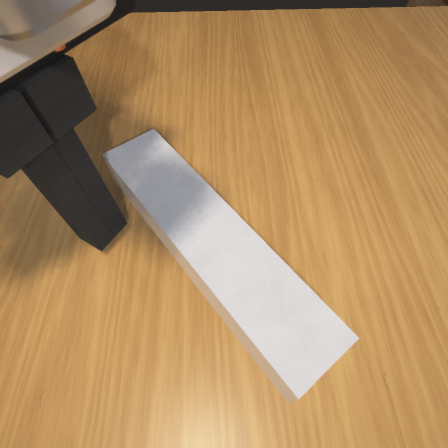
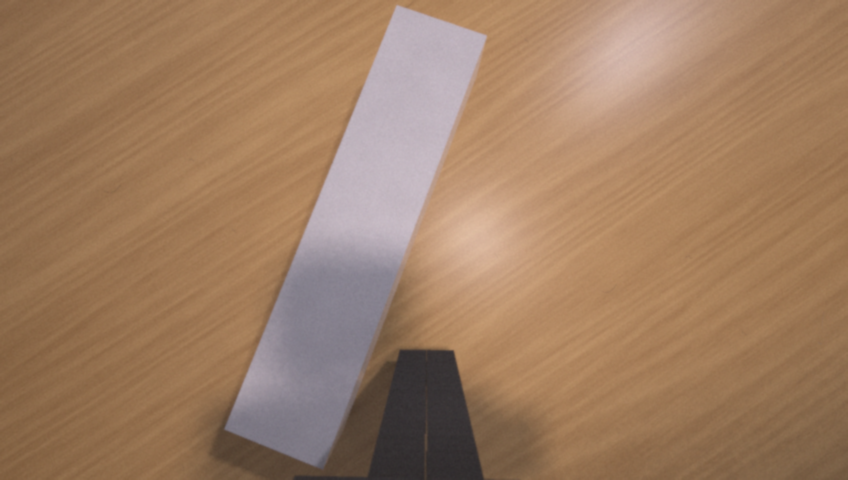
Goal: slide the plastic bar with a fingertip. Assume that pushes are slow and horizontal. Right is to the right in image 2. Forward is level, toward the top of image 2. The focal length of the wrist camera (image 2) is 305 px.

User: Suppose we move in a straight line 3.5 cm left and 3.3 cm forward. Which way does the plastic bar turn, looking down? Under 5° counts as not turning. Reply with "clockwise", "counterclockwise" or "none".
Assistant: clockwise

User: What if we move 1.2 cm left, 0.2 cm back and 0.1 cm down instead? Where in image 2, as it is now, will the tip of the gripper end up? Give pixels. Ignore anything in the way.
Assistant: (395, 375)

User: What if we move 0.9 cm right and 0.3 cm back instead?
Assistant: (449, 379)

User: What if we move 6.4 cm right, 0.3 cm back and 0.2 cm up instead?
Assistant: (590, 380)

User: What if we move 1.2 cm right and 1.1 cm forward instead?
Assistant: (457, 342)
